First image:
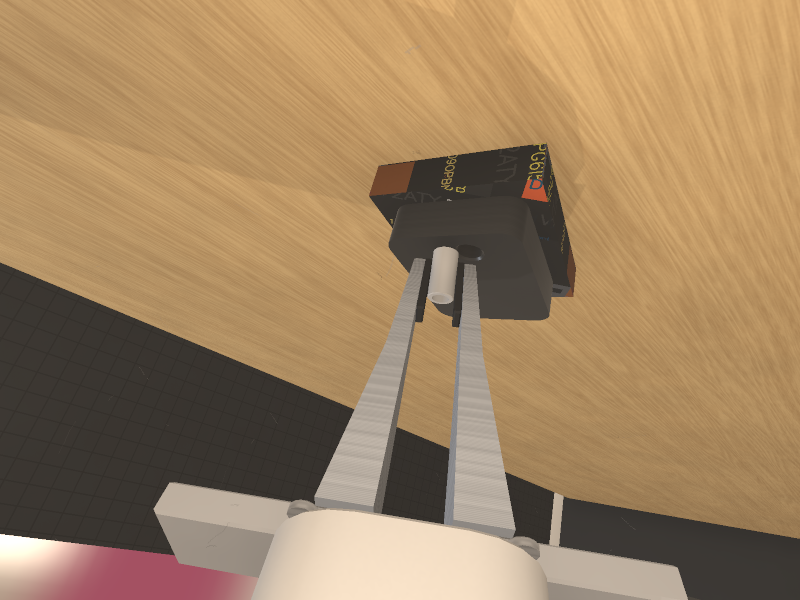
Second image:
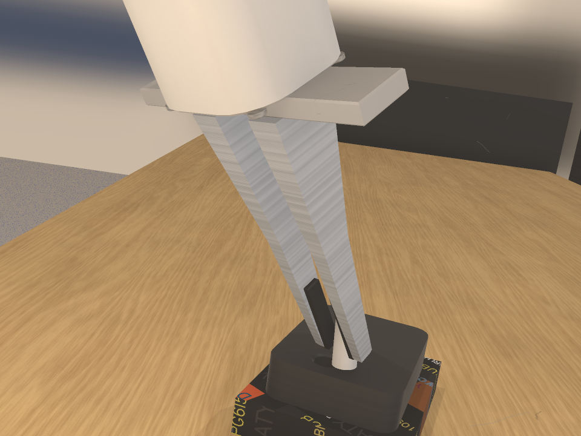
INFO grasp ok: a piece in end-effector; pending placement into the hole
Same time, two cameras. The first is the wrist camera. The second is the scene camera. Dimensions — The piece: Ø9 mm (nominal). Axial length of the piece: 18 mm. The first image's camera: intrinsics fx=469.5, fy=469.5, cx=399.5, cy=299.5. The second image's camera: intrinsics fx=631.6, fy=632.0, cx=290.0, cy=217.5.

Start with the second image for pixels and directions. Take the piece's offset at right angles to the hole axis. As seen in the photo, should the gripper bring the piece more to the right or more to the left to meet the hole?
It should bring it more to the left.
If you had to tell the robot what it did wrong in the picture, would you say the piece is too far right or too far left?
I'd say it's too far right.
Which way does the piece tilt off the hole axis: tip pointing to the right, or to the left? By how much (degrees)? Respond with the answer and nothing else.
4 degrees right
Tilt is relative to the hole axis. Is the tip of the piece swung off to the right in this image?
Yes.
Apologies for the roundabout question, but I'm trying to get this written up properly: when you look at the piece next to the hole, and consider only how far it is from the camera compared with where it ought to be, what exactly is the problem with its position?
It's too close to the camera
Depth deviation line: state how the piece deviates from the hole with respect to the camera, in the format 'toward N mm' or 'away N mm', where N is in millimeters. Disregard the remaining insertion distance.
toward 4.4 mm
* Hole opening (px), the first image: (469, 253)
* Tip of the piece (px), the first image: (446, 253)
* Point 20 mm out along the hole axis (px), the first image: (458, 303)
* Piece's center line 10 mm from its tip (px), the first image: (442, 277)
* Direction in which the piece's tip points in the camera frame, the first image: [0.15, -0.90, 0.41]
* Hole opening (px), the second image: (326, 360)
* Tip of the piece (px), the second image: (344, 364)
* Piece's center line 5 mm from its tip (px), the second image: (345, 351)
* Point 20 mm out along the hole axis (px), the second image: (334, 309)
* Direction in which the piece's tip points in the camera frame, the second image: [-0.07, 0.98, 0.18]
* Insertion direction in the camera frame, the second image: [-0.13, 0.96, 0.23]
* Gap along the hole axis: 1.7 mm
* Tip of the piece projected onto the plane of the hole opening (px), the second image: (343, 369)
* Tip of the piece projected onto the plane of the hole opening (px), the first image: (446, 249)
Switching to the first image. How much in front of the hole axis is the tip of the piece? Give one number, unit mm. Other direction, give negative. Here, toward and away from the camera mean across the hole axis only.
-0.6
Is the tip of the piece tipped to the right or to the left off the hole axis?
Left
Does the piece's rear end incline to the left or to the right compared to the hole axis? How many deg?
5 degrees right
